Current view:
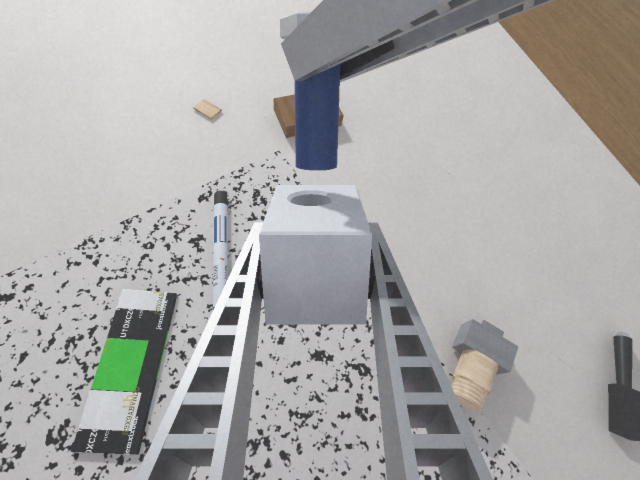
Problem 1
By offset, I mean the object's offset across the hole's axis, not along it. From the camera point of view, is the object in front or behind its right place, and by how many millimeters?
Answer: Behind, 2.1 mm
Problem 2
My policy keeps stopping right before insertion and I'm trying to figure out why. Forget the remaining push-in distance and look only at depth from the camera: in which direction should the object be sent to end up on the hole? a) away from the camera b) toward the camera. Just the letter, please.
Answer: b
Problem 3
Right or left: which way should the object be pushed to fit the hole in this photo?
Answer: It should be pushed to the left.
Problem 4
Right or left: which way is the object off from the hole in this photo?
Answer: It's off to the right.
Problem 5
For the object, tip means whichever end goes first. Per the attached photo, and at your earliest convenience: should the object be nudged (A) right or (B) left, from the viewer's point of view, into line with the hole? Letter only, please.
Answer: B
